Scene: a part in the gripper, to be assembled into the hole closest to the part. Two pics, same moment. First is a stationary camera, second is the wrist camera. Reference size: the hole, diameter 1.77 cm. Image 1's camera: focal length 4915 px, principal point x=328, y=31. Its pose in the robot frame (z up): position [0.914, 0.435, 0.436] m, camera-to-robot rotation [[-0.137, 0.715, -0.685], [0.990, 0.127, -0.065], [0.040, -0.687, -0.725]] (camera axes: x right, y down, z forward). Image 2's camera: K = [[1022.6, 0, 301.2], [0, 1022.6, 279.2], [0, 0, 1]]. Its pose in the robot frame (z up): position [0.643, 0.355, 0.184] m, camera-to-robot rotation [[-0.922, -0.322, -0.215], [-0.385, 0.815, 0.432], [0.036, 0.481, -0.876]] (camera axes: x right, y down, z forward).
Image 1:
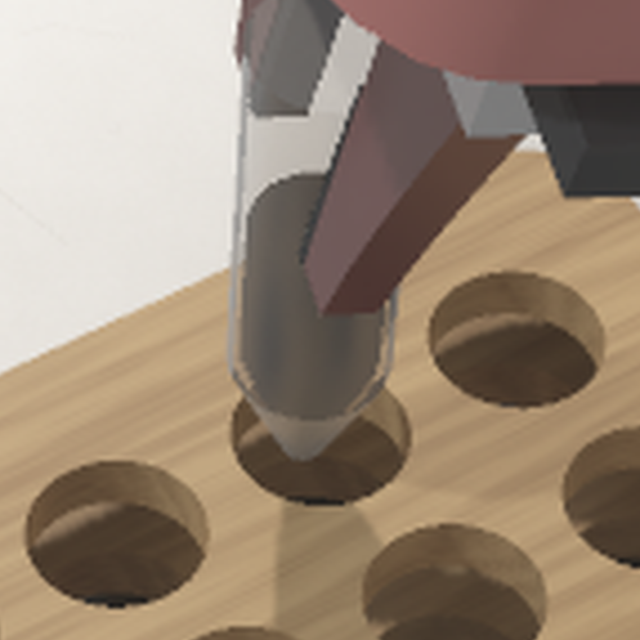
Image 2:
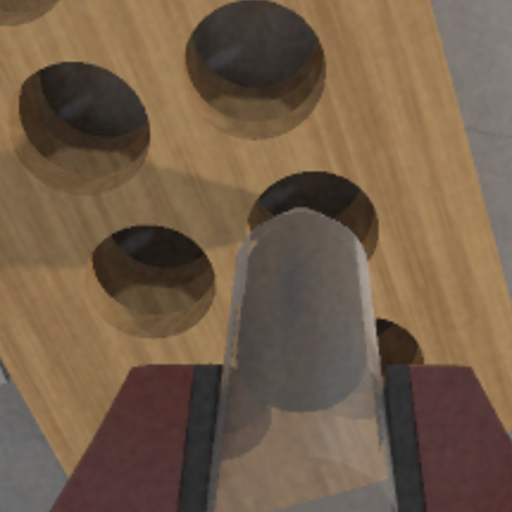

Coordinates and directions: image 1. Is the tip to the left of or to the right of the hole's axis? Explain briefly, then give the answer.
Tip at x=302, y=443, hole at x=320, y=434
Gap along the axis ≈ 1.1 mm
Pushed straight in, it lands at x=301, y=450
Its miss has a component of 17.9 px to the left
Scale that way ≈ 10.28 px/mm
Offset = 17.9 / 10.28 = 1.7 mm
Final answer: left
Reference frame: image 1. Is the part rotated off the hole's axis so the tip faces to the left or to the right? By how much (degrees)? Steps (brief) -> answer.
Tip at x=302, y=443
50 mm back along its center line: x=328, y=108
If it were straight, that would be at x=322, y=94
The difference has a component of 6.9 px to the right
At about 11.18 px/mm, that's 6.9 / 11.18 = 0.6 mm
Its back end leans asin(0.6 / 50) = 1° that way, so its tip points to the left
Final answer: left, 1 degree
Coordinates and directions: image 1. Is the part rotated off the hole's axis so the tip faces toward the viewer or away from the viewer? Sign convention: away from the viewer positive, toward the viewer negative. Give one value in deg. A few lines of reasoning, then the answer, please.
Tip at x=302, y=443
50 mm back along its center line: x=328, y=108
If it were straight, that would be at x=322, y=94
The difference has a component of 13.9 px toward the viewer
At about 8.22 px/mm, that's 13.9 / 8.22 = 1.7 mm
Its back end leans asin(1.7 / 50) = 2° that way, so its tip points away from the viewer
Final answer: 2
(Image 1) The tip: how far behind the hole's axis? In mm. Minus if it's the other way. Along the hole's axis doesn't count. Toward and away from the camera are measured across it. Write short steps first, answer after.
Image 1: tip at x=302, y=443, hole at x=320, y=434
Image 2: tip at x=301, y=220, hole at x=312, y=232
Let g be the gap along the axis, d the offset away from image 1's camera, and s the offset to the right in image 1
s ≈ -1.7 mm
In image 1 it looks -1.0 mm out along the axis: 0.63 g + 0.78 d = -1.0
In image 2 it looks -1.3 mm across the axis (right is positive): 0.92 d - 0.39 s = -1.3
Solving: g = 1.1 mm, d = -2.1 mm
Final answer: -2.1
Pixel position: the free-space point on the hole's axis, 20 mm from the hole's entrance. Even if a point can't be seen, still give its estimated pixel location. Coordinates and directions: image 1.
x=329, y=301
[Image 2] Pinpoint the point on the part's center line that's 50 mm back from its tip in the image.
x=301, y=465
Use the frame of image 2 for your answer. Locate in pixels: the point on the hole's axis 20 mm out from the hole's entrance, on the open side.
x=320, y=308
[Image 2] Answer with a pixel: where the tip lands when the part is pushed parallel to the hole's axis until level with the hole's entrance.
x=301, y=217
